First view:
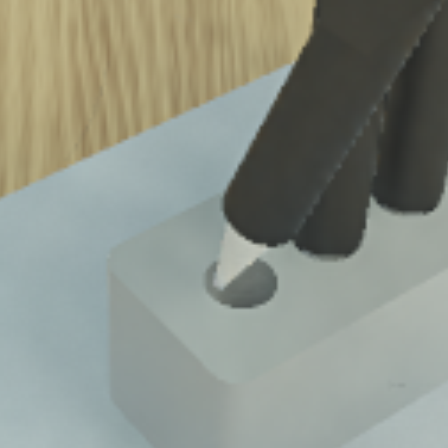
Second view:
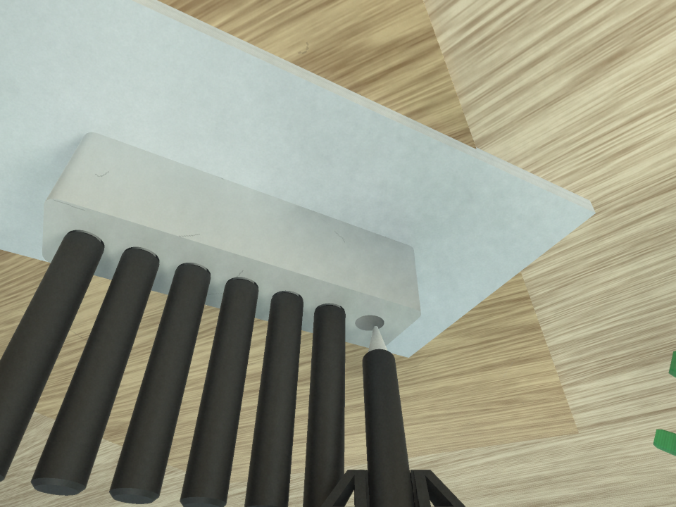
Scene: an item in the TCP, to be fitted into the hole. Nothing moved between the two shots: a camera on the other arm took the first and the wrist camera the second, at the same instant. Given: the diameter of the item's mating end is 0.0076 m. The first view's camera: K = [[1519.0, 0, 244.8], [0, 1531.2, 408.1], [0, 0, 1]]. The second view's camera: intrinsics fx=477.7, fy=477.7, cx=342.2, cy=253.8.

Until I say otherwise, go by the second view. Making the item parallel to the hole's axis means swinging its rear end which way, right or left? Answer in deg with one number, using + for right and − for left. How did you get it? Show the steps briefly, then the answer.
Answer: Leading end at (375, 327)
50 mm back along its center line: (387, 454)
If it were straight, that would be at (381, 482)
The difference has a component of 5.8 px right
At about 3.74 px/mm, that's 5.8 / 3.74 = 1.6 mm
Its rear end leans asin(1.6 / 50) = 2° that way, so its leading end points left
So: -2
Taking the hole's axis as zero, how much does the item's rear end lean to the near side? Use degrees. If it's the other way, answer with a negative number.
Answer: 18
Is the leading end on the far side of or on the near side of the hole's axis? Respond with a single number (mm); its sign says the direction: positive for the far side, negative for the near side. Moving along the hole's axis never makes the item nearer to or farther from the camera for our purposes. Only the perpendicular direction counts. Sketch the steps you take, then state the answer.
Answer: The second view: leading end at (375, 327), hole at (369, 323)
The first view: leading end at (219, 283), hole at (241, 281)
Let g be the gap along the axis, d the offset away from the second view's camera, and s the offset to the right in the second view
s ≈ 2.0 mm
In the second view it looks 1.6 mm out along the axis: 0.85 g + 0.53 d = 1.6
In the first view it looks -2.9 mm across the axis (right is positive): -0.95 d - 0.3 s = -2.9
Solving: g = 0.4 mm, d = 2.4 mm
So: 2.4
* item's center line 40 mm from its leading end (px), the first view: (334, 88)
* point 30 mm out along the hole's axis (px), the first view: (255, 104)
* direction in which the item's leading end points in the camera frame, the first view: [-0.34, 0.48, 0.81]
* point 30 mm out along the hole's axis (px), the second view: (372, 408)
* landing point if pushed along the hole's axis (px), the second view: (375, 326)
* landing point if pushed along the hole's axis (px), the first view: (219, 285)
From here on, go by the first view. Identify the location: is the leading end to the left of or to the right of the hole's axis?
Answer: left
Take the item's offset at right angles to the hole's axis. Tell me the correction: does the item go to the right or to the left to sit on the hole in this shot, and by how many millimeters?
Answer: To the right, 2.9 millimeters
